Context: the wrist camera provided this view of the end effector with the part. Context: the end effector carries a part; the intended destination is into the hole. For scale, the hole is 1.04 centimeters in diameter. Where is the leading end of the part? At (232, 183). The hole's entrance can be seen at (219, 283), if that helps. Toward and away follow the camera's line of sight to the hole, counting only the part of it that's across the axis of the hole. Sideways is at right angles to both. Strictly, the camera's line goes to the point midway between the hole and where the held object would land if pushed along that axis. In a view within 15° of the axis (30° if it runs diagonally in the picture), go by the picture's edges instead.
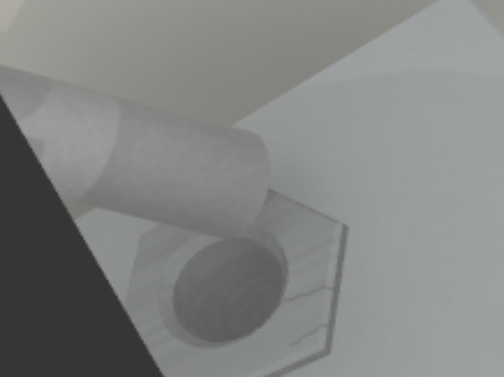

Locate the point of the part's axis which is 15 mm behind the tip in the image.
(81, 145)
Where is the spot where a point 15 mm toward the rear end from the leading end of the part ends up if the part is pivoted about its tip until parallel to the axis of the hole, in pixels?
(134, 95)
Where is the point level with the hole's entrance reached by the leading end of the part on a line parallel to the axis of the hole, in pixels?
(246, 196)
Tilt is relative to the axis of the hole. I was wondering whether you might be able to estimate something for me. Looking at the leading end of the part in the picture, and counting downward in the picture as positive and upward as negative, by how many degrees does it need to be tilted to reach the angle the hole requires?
+24.0°
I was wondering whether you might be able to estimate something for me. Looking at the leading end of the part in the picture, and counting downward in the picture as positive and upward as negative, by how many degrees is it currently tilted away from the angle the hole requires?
-24.0°
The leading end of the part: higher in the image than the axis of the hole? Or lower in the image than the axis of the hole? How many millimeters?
Higher, 7.4 mm
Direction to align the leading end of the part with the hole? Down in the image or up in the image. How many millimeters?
Down, 7.4 mm
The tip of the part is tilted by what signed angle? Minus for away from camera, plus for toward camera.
+10.1°
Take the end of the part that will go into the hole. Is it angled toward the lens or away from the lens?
Toward the lens
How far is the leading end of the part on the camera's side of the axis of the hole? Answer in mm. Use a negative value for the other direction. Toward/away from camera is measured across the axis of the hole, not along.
-4.8
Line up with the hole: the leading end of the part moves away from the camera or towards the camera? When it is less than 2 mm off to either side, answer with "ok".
Towards
